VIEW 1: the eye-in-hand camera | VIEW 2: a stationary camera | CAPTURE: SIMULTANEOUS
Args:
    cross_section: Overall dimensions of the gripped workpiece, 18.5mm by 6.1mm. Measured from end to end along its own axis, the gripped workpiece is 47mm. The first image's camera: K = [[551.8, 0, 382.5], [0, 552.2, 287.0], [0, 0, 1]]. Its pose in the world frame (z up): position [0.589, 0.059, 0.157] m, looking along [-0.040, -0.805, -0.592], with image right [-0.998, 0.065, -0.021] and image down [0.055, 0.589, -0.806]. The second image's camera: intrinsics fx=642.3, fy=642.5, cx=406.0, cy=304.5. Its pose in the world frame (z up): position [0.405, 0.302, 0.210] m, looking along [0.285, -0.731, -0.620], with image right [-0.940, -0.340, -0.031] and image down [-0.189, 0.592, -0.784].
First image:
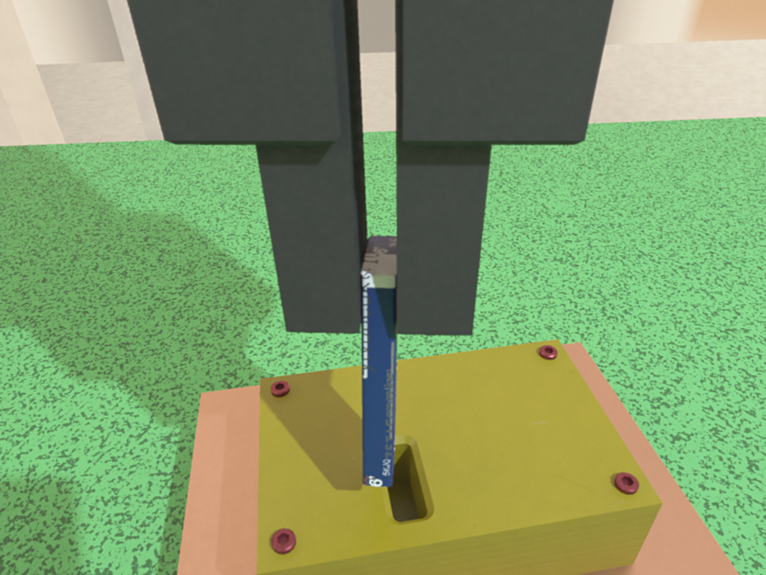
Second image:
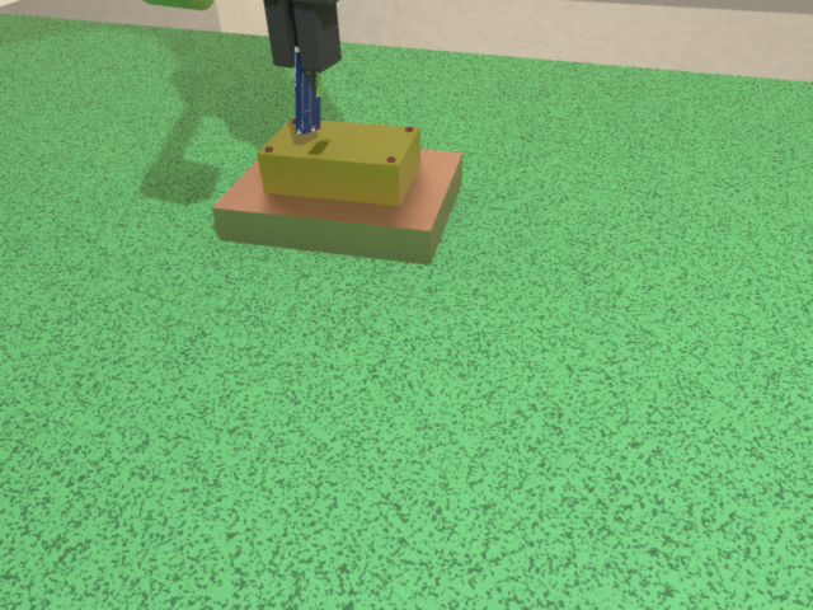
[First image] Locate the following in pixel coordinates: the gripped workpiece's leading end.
[380, 454]
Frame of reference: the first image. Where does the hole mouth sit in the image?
[402, 476]
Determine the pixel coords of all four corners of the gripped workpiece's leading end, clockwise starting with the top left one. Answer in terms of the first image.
[369, 425], [395, 426], [392, 487], [362, 486]
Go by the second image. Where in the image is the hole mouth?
[318, 146]
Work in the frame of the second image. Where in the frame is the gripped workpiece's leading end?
[308, 130]
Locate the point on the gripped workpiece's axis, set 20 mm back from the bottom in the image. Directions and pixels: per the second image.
[308, 95]
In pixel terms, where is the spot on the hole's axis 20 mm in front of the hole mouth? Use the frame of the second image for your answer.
[314, 113]
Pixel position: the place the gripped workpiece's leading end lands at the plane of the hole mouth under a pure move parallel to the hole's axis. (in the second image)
[310, 145]
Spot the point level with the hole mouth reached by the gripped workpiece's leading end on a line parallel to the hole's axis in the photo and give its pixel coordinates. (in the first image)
[381, 480]
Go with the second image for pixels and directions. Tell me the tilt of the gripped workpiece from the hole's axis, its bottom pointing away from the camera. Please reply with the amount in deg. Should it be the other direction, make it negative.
-8
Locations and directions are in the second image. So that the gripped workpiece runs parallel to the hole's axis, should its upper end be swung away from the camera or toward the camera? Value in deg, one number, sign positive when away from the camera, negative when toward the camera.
-8
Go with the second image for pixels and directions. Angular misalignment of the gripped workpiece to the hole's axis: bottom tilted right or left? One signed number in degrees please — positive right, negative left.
-7
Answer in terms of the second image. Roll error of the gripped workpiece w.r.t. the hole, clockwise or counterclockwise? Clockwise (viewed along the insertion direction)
Clockwise
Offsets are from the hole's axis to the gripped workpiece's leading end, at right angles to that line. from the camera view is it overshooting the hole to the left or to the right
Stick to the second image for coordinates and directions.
to the left
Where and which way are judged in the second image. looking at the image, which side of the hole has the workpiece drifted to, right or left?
left
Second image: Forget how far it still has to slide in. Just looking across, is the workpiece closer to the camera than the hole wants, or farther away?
farther away
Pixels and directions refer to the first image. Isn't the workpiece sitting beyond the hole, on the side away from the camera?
No
